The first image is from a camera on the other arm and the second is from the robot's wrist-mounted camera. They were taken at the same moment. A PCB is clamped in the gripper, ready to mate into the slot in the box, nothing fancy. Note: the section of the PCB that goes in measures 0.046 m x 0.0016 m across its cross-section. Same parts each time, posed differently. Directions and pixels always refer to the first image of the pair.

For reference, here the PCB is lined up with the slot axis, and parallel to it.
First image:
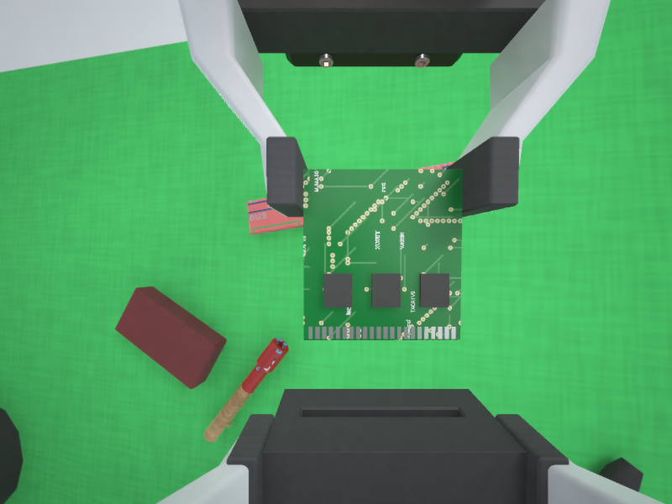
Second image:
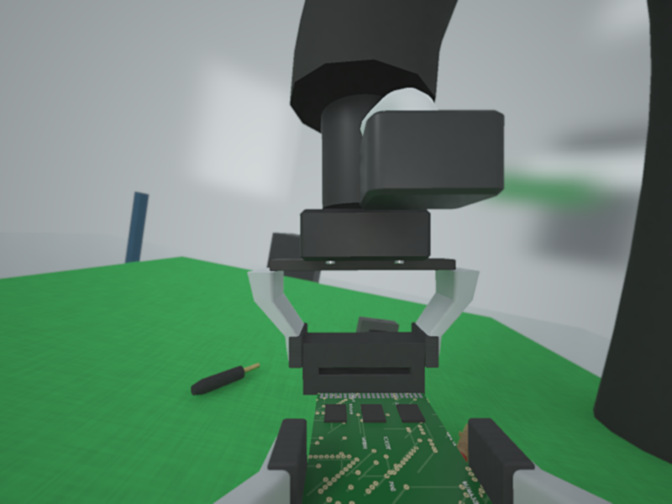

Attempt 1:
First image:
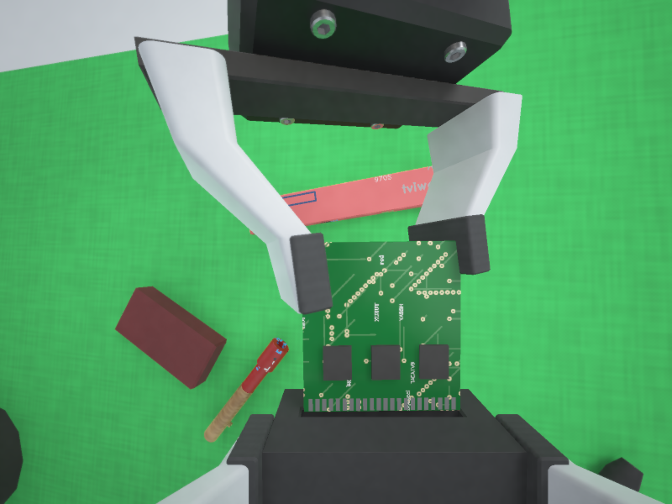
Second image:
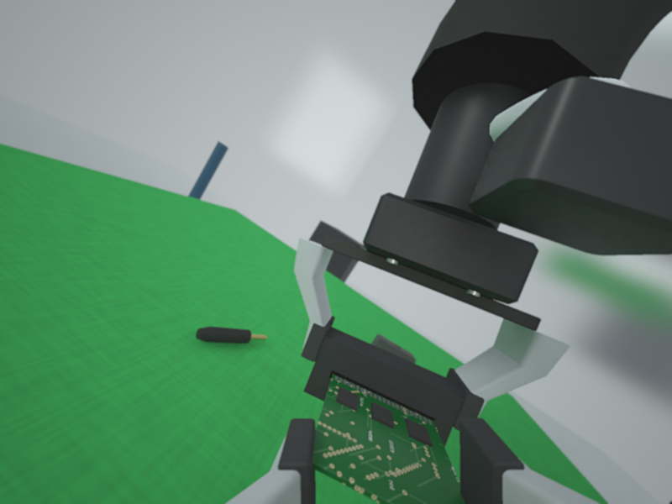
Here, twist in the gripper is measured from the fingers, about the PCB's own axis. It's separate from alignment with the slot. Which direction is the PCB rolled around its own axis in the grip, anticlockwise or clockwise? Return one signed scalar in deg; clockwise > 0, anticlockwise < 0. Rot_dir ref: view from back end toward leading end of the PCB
+22

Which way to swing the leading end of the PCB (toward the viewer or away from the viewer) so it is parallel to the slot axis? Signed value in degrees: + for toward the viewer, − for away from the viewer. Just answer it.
0

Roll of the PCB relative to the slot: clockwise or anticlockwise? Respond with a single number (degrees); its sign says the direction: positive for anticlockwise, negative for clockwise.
0

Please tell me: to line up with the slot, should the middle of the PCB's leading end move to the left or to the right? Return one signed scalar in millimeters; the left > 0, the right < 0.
+0.1

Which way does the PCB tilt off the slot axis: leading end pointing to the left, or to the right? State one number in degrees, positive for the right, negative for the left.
+1

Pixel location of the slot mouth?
[381, 411]

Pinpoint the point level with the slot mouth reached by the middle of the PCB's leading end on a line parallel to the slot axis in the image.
[381, 412]

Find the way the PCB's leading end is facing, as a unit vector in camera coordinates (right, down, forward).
[0.01, 1.00, 0.03]
